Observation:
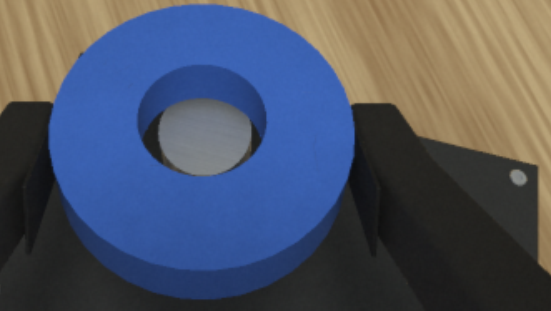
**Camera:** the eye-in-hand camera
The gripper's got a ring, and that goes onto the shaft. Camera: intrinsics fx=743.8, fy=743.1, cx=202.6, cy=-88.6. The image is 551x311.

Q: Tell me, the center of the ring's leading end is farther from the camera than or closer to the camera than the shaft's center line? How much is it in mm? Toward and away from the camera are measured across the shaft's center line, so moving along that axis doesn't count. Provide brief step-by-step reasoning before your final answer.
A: Leading end at (201, 150), shaft at (204, 130)
Gap along the axis ≈ 3.9 mm
Pushed straight on, it lands at (202, 158)
Its miss has a component of 27.7 px closer to the camera
Scale that way ≈ 4.68 px/mm
Offset = 27.7 / 4.68 = 5.9 mm
=> closer, 5.9 mm
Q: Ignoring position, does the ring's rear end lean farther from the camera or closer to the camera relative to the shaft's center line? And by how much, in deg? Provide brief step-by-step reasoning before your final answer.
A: Leading end at (201, 150)
10 mm back along its center line: (201, 120)
If it were straight, that would be at (199, 127)
The difference has a component of 6.2 px farther from the camera
At about 4.98 px/mm, that's 6.2 / 4.98 = 1.2 mm
Its rear end leans asin(1.2 / 10) = 7° that way, so its leading end points closer to the camera
=> farther, 7 deg
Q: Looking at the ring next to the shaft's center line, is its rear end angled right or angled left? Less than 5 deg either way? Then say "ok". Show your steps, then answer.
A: Leading end at (201, 150)
10 mm back along its center line: (201, 120)
If it were straight, that would be at (199, 127)
The difference has a component of 2.8 px right
At about 5.33 px/mm, that's 2.8 / 5.33 = 0.5 mm
Its rear end leans asin(0.5 / 10) = 3° that way, so its leading end points left
=> ok
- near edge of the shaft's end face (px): (208, 175)
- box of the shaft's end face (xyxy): [158, 88, 251, 175]
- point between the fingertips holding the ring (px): (201, 131)
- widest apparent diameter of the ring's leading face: 290 px
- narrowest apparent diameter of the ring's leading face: 260 px
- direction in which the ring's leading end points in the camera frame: [0.00, 0.76, 0.65]
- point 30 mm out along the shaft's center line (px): (198, 54)
